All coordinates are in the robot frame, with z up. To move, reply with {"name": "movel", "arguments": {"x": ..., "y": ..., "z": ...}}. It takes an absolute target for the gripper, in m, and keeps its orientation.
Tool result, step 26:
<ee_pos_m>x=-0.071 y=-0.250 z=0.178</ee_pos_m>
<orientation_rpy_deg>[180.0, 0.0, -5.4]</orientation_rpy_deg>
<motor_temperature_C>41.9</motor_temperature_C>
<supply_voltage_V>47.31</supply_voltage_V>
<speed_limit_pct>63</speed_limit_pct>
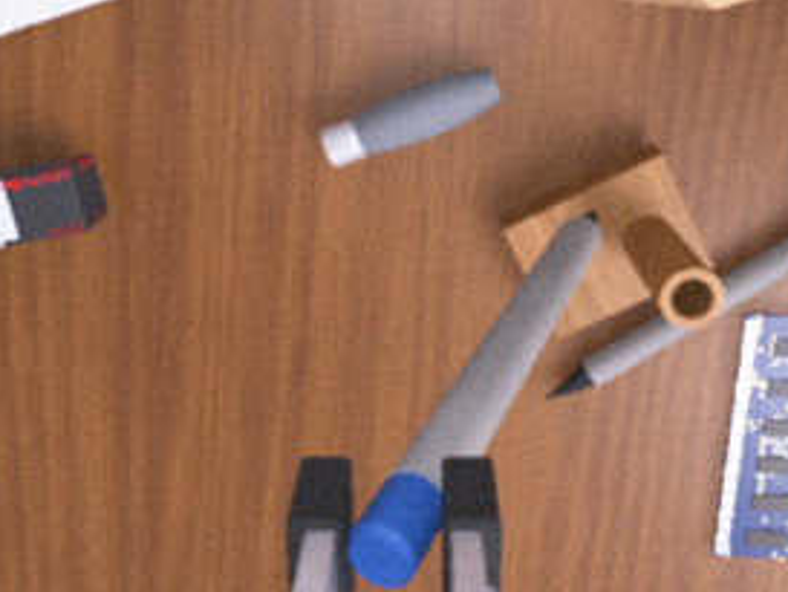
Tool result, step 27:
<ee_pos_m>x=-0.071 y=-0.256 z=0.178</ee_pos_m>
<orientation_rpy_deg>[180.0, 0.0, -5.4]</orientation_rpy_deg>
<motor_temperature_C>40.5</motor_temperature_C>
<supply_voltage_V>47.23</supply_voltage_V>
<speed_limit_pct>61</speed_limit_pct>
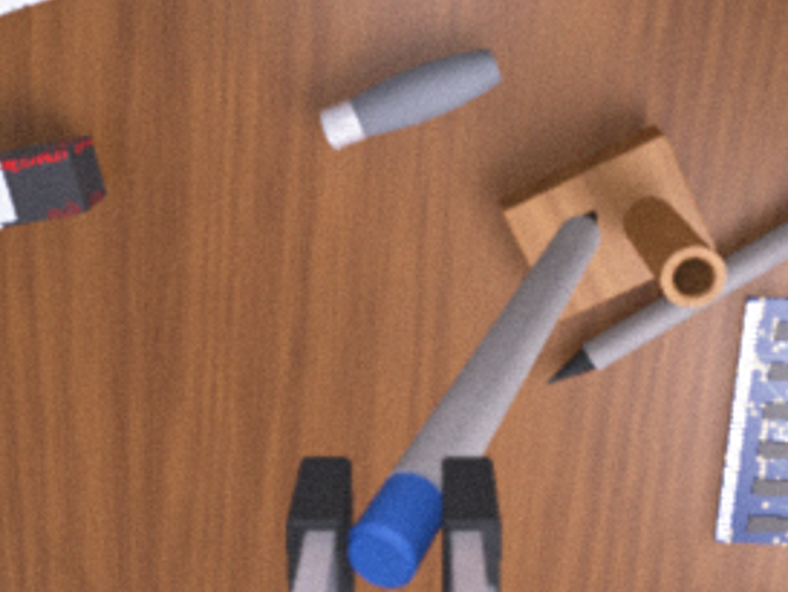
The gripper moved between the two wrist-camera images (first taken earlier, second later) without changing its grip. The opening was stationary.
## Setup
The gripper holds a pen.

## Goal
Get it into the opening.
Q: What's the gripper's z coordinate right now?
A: 0.178

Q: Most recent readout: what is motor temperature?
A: 40.5 C

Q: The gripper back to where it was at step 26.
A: {"name": "movel", "arguments": {"x": -0.071, "y": -0.250, "z": 0.178}}
